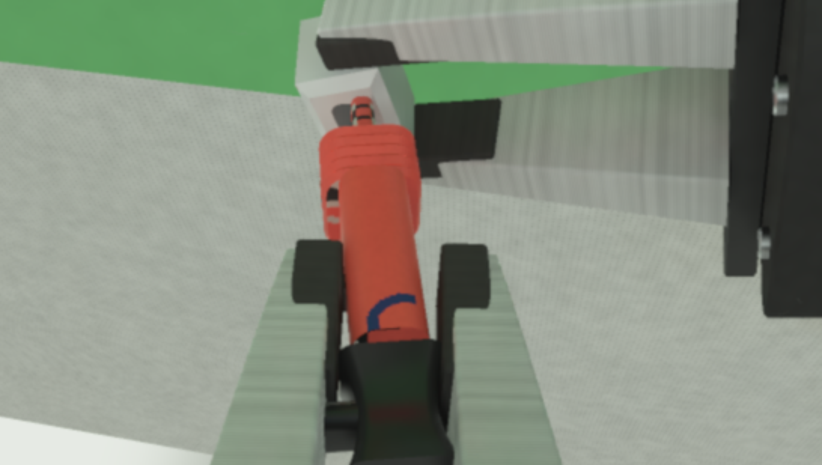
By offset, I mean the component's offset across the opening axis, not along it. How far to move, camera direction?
3 mm away from the camera.

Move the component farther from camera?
Yes

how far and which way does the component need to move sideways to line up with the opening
2 mm left

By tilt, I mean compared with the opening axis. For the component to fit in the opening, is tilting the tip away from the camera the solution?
No

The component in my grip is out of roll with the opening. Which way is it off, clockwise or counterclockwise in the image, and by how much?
Clockwise, by 17°.

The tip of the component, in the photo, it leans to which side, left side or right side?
left
